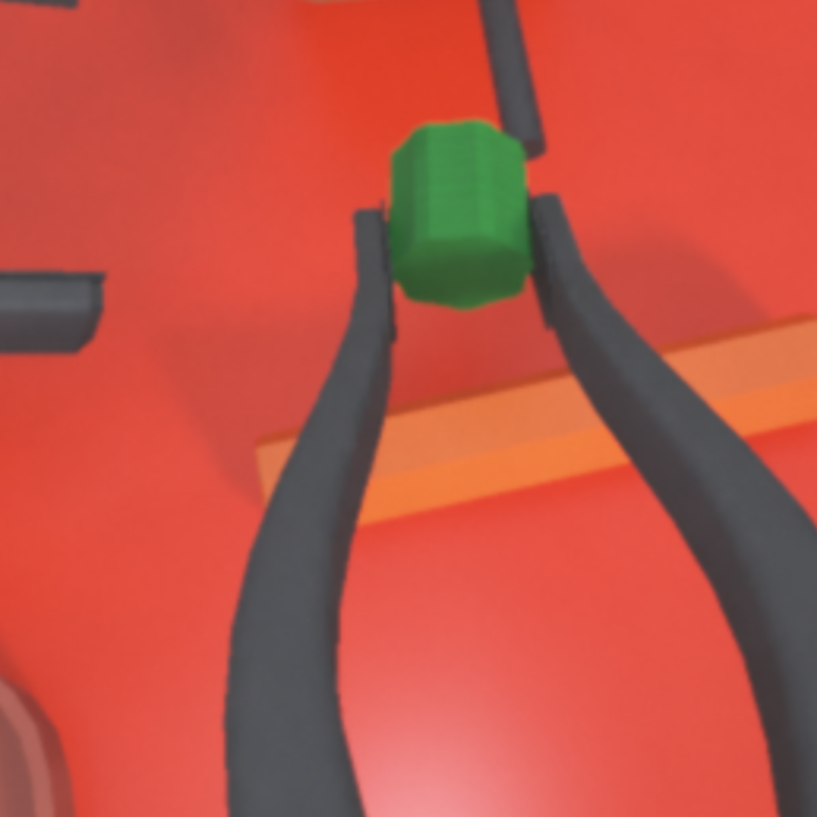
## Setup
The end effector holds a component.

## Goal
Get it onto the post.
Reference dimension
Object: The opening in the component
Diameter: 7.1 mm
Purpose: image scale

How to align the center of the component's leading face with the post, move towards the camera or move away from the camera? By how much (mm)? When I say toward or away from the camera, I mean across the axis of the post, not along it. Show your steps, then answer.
Leading end at [456, 159], post at [526, 151]
Gap along the axis ≈ 1.5 mm
Pushed straight on, it lands at [455, 151]
Its miss has a component of 11.8 px towards the camera
Scale that way ≈ 3.32 px/mm
Offset = 11.8 / 3.32 = 3.6 mm
=> away, 3.6 mm

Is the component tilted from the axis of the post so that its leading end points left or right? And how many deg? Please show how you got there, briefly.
Leading end at [456, 159]
20 mm back along its center line: [460, 269]
If it were straight, that would be at [475, 274]
The difference has a component of 12.6 px left
At about 6.9 px/mm, that's 12.6 / 6.9 = 1.8 mm
Its rear end leans asin(1.8 / 20) = 5° that way, so its leading end points right
=> right, 5°

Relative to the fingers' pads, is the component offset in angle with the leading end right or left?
right

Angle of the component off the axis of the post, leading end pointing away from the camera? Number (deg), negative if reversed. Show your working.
Leading end at [456, 159]
20 mm back along its center line: [460, 269]
If it were straight, that would be at [475, 274]
The difference has a component of 6.6 px towards the camera
At about 2.99 px/mm, that's 6.6 / 2.99 = 2.2 mm
Its rear end leans asin(2.2 / 20) = 6° that way, so its leading end points away from the camera
=> 6
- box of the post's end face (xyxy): [505, 139, 548, 162]
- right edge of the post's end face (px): [548, 147]
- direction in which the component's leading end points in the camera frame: [0.04, -0.80, 0.60]
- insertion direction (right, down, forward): [-0.07, -0.84, 0.53]
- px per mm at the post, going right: 6.4
